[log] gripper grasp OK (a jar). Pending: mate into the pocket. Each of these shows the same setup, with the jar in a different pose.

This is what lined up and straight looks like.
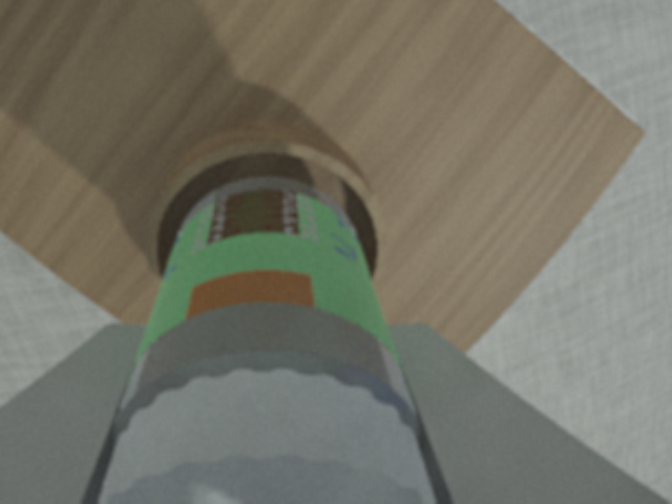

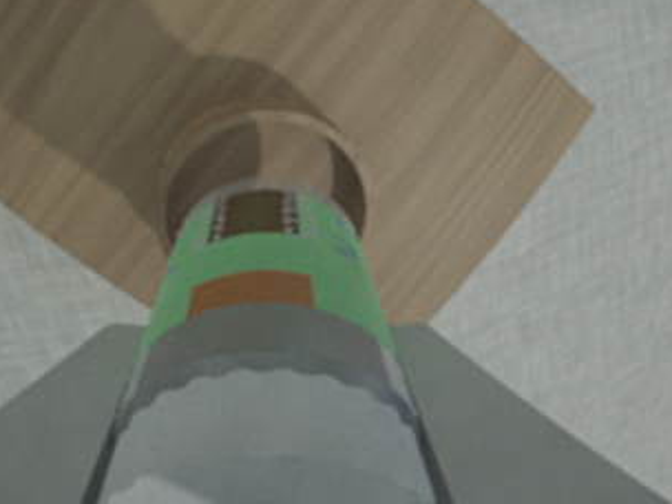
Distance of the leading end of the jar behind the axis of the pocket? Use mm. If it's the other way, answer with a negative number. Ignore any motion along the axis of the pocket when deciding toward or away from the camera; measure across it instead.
2
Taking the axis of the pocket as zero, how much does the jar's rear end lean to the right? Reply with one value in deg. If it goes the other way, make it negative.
-5.9
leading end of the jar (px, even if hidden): [267, 256]
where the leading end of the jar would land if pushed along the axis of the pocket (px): [260, 230]
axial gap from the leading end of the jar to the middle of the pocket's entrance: 13 mm

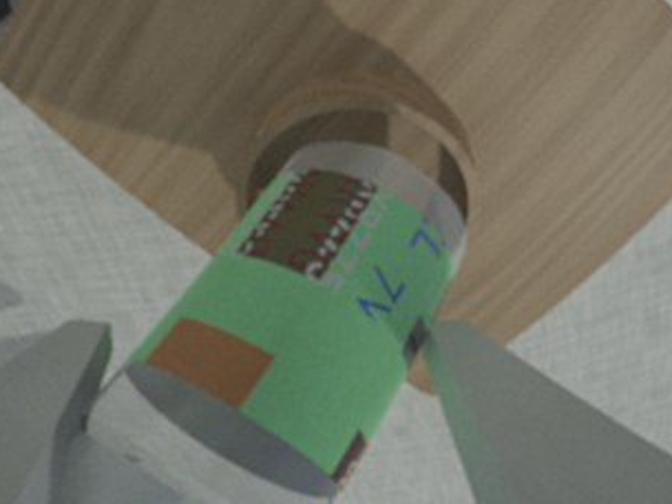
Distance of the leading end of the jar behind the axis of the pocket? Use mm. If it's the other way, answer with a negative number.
-5
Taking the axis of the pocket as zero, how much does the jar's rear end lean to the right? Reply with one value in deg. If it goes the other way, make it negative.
-19.6
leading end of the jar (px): [376, 208]
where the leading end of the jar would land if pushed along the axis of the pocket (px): [377, 187]
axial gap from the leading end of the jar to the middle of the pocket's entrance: 7 mm

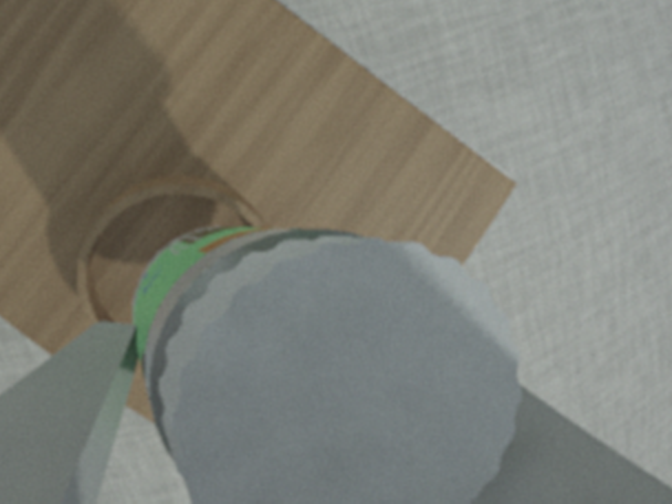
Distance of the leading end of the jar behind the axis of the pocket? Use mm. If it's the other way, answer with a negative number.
0
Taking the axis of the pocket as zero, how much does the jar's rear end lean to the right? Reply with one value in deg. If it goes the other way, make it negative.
7.4
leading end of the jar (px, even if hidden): [222, 312]
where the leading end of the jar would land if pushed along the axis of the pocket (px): [217, 283]
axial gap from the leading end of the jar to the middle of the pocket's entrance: 19 mm

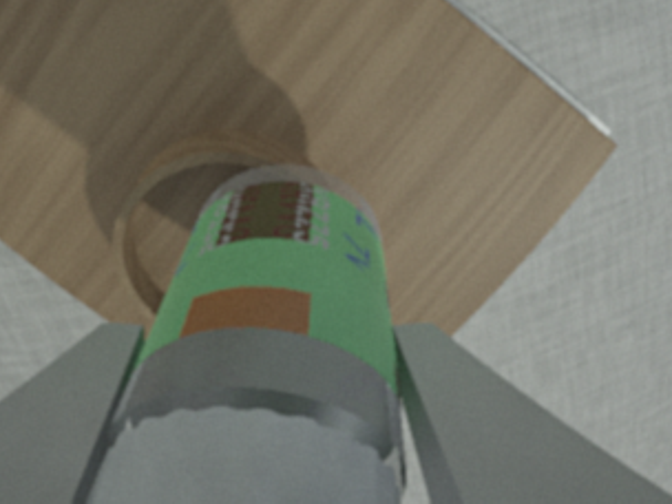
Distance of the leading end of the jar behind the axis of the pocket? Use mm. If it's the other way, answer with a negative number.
-8
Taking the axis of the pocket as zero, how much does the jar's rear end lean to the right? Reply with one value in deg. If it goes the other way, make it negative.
-3.4
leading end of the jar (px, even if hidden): [288, 241]
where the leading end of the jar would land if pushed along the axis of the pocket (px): [288, 232]
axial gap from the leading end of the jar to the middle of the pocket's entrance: 4 mm

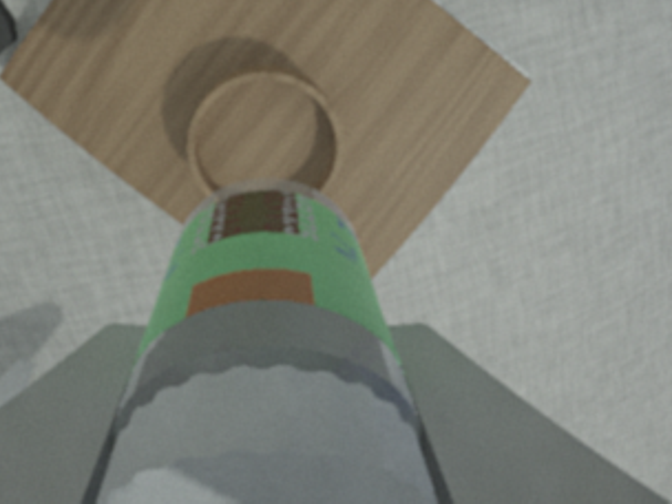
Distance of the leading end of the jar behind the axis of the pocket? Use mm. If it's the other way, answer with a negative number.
3
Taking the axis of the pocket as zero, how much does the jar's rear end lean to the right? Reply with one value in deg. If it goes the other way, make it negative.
0.0
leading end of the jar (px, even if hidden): [267, 258]
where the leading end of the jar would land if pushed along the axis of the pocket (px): [267, 157]
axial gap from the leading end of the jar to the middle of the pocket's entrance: 68 mm

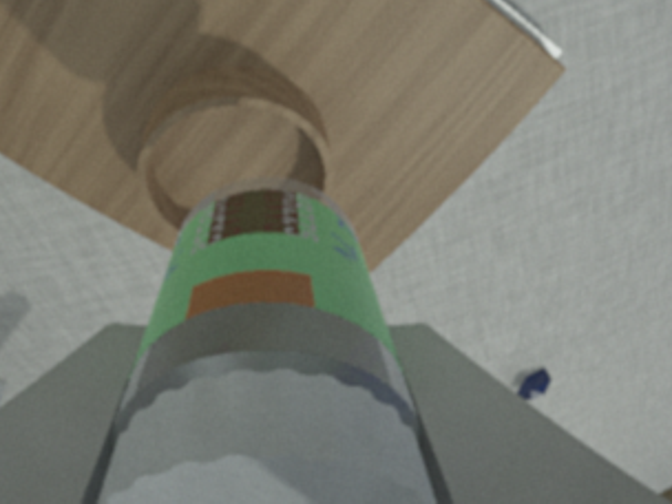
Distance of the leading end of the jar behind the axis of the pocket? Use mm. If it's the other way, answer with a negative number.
-5
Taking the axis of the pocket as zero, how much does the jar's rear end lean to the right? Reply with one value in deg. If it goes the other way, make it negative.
-2.2
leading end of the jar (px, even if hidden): [267, 256]
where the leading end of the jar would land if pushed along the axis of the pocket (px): [261, 164]
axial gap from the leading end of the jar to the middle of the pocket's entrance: 30 mm
